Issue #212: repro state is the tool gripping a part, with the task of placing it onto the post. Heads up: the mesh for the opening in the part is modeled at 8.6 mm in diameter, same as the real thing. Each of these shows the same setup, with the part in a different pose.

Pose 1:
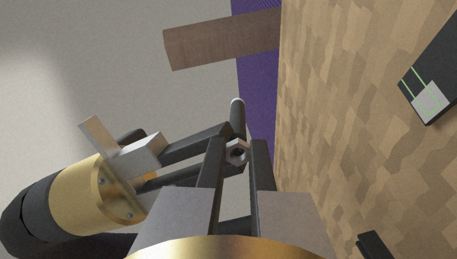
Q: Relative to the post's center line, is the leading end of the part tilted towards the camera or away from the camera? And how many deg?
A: 2° towards
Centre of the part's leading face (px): (237, 149)
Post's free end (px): (236, 155)
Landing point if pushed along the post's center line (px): (237, 148)
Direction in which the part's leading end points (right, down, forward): [0.00, -0.39, 0.92]

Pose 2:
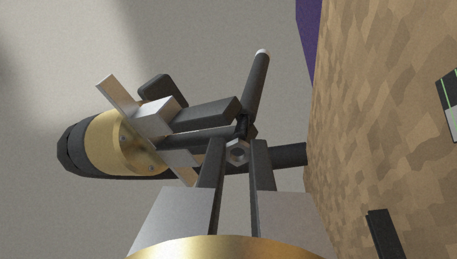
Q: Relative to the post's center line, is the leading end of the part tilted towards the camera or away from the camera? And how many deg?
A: 21° away
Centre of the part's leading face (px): (237, 149)
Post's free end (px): (239, 138)
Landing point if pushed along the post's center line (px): (238, 146)
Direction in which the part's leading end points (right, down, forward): [0.03, -0.35, 0.93]

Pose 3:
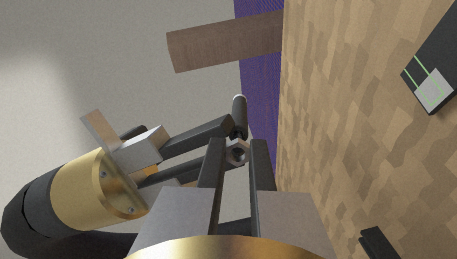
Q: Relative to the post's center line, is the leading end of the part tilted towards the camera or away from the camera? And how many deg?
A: 0°
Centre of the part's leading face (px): (237, 149)
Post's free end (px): (237, 147)
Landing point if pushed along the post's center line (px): (237, 147)
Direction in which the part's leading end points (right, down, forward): [0.03, -0.35, 0.93]

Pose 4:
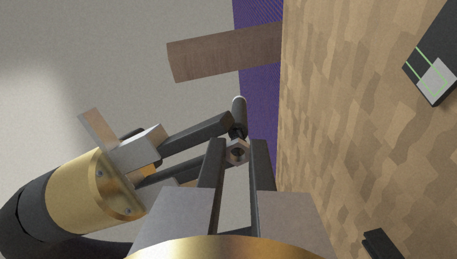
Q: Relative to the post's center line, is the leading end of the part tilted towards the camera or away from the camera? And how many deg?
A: 2° towards
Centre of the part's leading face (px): (237, 149)
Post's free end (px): (237, 143)
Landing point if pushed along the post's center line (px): (237, 149)
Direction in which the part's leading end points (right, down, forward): [0.03, -0.35, 0.93]
